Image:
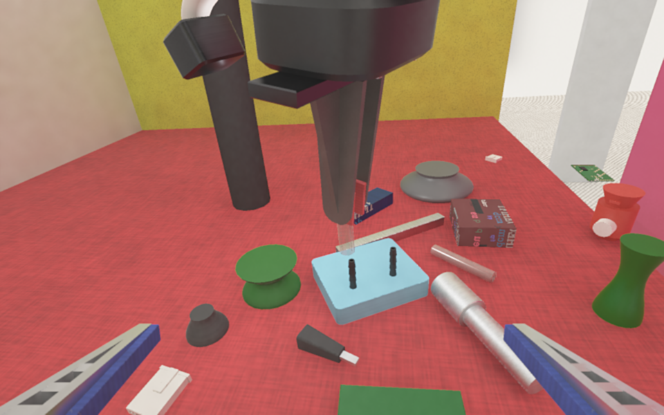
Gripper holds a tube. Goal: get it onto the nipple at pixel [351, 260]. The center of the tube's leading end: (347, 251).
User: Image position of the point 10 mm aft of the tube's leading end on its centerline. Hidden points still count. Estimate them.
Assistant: (346, 238)

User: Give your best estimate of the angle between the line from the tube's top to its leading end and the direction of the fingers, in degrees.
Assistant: 8.7°

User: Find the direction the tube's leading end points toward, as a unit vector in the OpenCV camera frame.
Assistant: [0.10, 0.87, 0.49]

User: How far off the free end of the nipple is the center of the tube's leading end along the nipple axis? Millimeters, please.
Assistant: 19.8 mm

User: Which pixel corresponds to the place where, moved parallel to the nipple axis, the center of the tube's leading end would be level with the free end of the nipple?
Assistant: (349, 275)

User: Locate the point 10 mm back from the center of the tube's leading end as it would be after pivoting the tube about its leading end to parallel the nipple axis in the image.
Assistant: (346, 238)

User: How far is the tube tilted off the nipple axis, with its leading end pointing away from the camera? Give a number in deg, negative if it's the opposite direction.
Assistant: 1.2

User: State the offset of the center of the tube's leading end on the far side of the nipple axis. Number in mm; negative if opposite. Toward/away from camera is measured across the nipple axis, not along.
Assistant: -16.6
